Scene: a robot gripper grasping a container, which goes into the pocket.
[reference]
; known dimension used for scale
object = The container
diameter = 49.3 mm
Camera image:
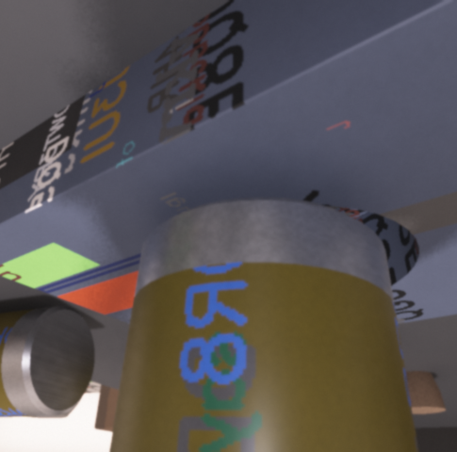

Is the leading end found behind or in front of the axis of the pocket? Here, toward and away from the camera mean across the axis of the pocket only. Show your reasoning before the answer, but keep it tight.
Leading end at (260, 257), pocket at (298, 268)
Gap along the axis ≈ 5.5 mm
Pushed straight in, it lands at (260, 235)
Its miss has a component of 34.6 px toward the viewer
Scale that way ≈ 1.97 px/mm
Offset = 34.6 / 1.97 = 17.6 mm
Final answer: In front
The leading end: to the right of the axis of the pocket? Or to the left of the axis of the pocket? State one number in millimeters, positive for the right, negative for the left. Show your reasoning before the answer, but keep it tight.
Leading end at (260, 257), pocket at (298, 268)
Gap along the axis ≈ 5.5 mm
Pushed straight in, it lands at (260, 235)
Its miss has a component of 36.6 px to the left
Scale that way ≈ 4.32 px/mm
Offset = 36.6 / 4.32 = 8.5 mm
Final answer: -8.5
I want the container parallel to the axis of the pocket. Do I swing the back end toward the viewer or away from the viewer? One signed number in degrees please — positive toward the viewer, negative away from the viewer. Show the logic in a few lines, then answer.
If it were straight, the container would be seen about 63° from end-on
It's seen about 64° from end-on
Its back end leans 64 - 63 = 1° away from the viewer, so its leading end points toward the viewer
Final answer: 1
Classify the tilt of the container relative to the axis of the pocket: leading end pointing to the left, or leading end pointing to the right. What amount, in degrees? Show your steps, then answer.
Leading end at (260, 257)
30 mm back along its center line: (260, 411)
If it were straight, that would be at (264, 411)
The difference has a component of 4.3 px to the left
At about 5.73 px/mm, that's 4.3 / 5.73 = 0.8 mm
Its back end leans asin(0.8 / 30) = 2° that way, so its leading end points to the right
Final answer: 2° right
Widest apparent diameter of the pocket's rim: 233 px
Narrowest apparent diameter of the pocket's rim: 101 px
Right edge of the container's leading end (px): (371, 255)
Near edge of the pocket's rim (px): (300, 206)
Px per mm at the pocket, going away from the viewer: 1.7
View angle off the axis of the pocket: 65°
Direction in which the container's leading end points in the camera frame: [0.04, -0.86, 0.51]
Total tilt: 1°
